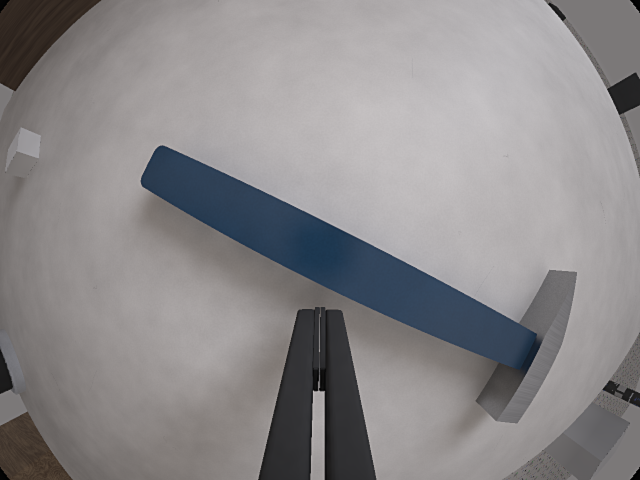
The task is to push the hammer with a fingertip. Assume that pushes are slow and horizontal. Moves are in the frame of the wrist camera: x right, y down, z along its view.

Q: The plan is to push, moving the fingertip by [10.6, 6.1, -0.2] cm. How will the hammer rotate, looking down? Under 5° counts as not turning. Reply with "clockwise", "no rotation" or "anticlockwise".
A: anticlockwise
